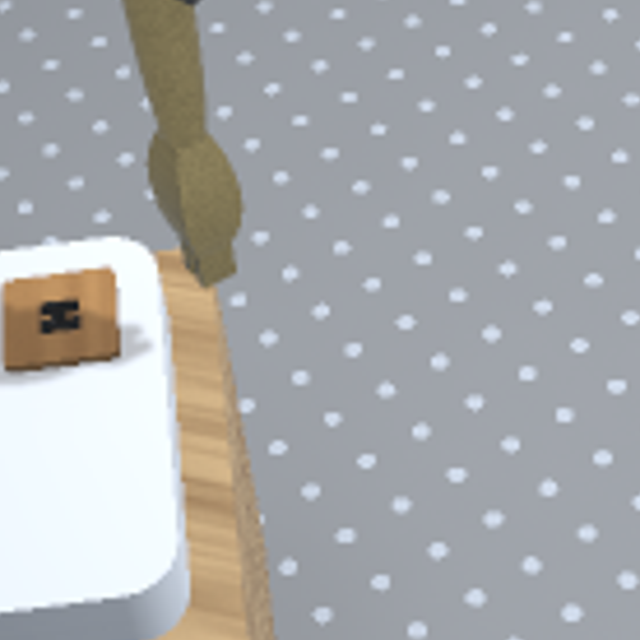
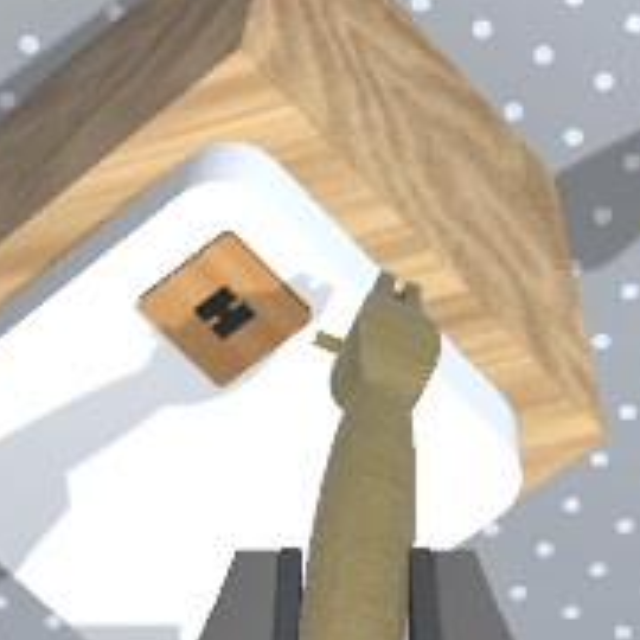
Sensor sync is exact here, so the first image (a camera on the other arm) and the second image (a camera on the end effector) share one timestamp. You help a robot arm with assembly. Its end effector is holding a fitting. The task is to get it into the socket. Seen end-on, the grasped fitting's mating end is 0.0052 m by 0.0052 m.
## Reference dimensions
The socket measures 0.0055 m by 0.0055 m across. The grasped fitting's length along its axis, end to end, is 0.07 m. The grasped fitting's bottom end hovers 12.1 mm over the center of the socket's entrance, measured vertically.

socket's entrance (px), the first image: x=59, y=316
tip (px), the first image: x=211, y=271
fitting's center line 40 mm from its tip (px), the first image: x=163, y=29
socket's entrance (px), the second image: x=224, y=312
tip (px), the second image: x=393, y=294
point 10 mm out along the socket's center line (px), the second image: x=215, y=356
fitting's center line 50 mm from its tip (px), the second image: x=359, y=567
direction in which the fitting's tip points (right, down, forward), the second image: [0.08, -0.31, 0.95]
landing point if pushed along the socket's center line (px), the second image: x=393, y=244
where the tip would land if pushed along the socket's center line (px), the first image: x=222, y=329
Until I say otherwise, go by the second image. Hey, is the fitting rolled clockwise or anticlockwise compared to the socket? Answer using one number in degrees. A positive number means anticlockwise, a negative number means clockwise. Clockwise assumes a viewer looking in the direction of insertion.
26
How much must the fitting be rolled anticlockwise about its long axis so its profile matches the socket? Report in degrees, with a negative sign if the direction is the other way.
-26
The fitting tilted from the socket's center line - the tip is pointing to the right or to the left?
right
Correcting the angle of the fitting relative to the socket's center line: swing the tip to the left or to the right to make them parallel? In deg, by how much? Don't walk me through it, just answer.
left, 3°
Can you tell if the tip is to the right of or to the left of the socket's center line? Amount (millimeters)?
right, 20 mm
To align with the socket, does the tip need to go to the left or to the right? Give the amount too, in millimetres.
left, 20 mm
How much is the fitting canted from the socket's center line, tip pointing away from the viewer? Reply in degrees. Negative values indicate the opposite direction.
2
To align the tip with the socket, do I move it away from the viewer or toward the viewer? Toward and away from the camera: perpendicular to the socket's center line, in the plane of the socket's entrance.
away
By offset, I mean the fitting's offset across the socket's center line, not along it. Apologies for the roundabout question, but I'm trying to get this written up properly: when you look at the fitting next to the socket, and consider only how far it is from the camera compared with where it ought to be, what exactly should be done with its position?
Move it farther from the camera
